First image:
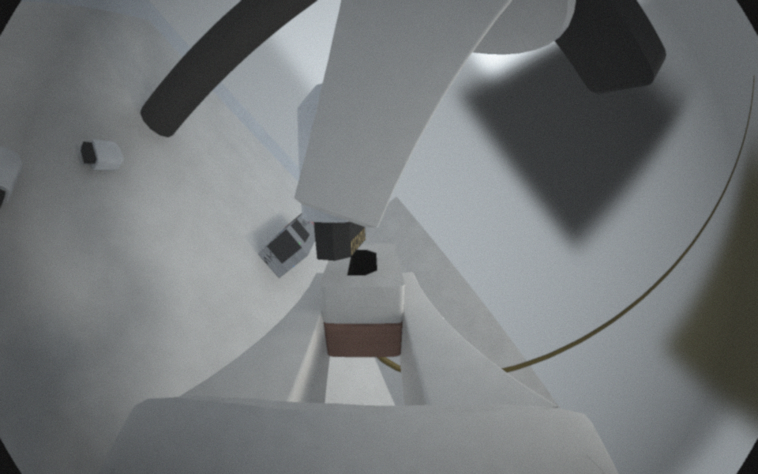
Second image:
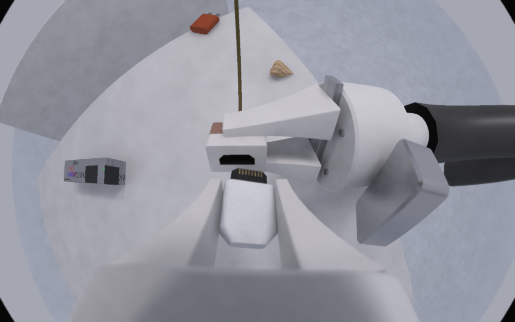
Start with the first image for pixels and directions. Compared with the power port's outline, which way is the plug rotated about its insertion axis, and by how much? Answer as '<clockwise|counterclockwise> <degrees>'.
clockwise 13

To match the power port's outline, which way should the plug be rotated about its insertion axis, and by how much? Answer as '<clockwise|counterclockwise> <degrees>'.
counterclockwise 13

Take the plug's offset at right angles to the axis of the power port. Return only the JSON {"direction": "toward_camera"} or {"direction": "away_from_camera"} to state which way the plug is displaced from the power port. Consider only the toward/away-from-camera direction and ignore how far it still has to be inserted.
{"direction": "toward_camera"}

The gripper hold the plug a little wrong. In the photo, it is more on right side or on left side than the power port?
Left side

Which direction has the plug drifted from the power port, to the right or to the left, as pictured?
It has drifted to the left.
